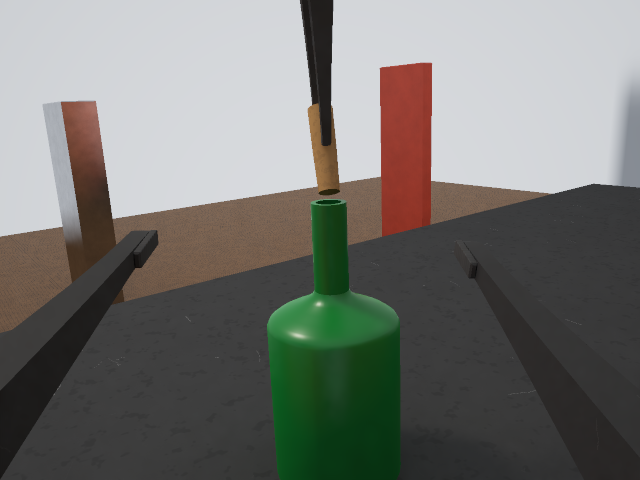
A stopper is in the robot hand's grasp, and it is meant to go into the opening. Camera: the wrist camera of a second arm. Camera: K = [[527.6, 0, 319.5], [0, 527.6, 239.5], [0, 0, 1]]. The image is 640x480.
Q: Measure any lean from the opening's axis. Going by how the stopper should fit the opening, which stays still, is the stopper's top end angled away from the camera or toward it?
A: The top end is angled 26 degrees away from the camera.

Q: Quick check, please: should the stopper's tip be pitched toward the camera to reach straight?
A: No

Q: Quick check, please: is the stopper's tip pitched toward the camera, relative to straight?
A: Yes

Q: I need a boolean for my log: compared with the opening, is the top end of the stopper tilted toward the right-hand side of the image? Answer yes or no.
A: no

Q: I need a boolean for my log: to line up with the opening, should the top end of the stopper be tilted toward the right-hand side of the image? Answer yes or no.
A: yes
